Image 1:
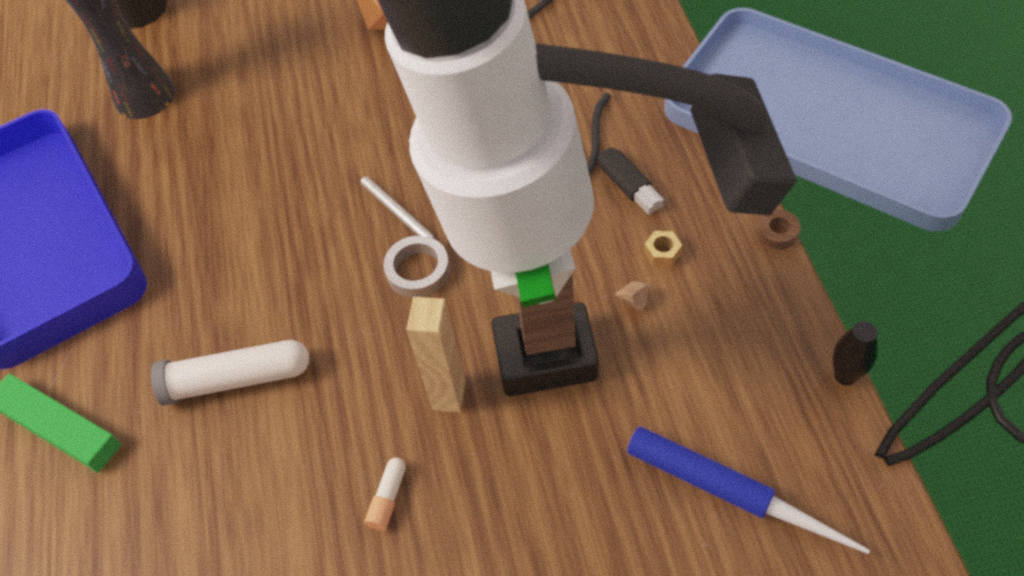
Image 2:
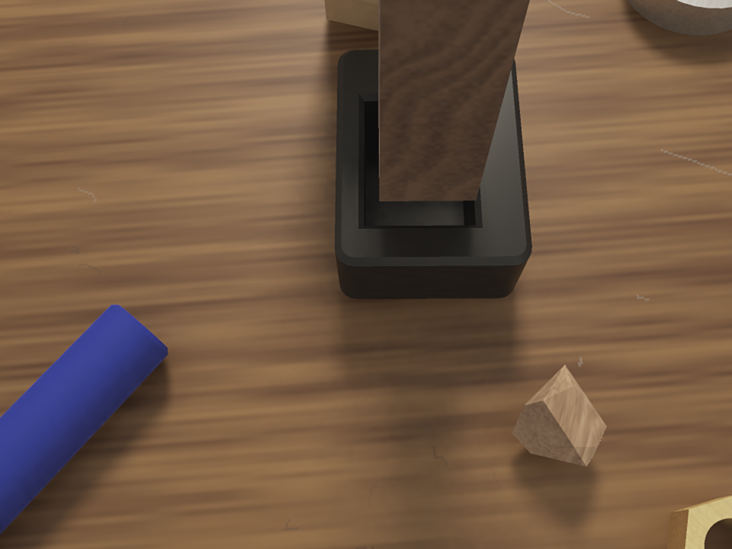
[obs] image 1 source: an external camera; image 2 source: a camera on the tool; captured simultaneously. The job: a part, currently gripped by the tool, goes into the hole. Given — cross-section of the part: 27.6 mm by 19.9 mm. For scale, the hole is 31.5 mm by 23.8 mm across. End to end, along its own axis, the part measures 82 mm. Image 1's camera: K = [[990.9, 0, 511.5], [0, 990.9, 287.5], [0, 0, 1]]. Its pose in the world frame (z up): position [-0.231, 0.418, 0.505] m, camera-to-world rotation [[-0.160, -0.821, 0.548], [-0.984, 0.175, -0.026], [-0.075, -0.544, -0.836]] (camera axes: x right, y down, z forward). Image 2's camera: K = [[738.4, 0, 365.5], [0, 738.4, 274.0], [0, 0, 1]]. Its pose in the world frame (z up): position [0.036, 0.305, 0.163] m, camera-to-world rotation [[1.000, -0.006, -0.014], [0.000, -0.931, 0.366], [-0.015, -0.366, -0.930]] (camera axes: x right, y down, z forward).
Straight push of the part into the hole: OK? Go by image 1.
Yes. It's lined up and straight, so push it straight in.
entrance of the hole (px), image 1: (549, 341)
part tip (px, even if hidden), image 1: (547, 336)
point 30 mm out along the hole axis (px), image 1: (547, 314)
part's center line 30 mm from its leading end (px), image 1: (545, 307)
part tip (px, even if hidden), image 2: (425, 145)
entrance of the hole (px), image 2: (418, 158)
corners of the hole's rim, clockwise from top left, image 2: (364, 98), (468, 97), (476, 222), (364, 223)
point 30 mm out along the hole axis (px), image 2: (426, 73)
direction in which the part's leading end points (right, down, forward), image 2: [0.01, 0.37, 0.93]
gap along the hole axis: 4.5 mm
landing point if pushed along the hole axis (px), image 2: (424, 155)
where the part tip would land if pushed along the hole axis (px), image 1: (548, 340)
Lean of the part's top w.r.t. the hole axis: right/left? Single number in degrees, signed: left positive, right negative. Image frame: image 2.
0
